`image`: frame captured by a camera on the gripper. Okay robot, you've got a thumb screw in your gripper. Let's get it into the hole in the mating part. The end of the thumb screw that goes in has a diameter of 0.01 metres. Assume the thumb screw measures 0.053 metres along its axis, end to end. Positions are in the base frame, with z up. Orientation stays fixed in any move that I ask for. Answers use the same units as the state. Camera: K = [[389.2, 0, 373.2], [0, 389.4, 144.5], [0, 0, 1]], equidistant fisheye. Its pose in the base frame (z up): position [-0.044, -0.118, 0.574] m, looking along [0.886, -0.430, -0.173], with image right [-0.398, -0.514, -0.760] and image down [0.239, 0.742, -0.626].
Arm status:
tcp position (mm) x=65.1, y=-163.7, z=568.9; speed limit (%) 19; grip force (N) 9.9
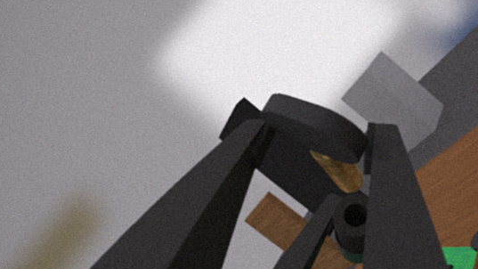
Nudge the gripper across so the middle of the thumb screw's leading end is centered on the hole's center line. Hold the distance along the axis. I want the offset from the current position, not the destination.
x=-1.1, y=2.9, z=-2.2
